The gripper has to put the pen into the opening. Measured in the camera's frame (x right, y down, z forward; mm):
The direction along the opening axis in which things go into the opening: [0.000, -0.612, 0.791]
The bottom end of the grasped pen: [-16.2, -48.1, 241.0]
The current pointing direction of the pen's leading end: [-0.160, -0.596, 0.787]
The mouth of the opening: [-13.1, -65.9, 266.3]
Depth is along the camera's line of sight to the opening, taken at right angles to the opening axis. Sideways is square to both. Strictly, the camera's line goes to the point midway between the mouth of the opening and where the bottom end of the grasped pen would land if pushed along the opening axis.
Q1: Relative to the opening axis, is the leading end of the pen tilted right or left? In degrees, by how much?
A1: 9.0 deg left

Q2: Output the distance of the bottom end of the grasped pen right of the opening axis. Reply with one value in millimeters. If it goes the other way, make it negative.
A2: -3.3

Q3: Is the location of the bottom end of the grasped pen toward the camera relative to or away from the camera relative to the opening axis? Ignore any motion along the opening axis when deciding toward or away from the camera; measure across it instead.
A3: Toward

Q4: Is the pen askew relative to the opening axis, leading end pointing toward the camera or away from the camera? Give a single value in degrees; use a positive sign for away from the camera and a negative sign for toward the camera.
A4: 1.8
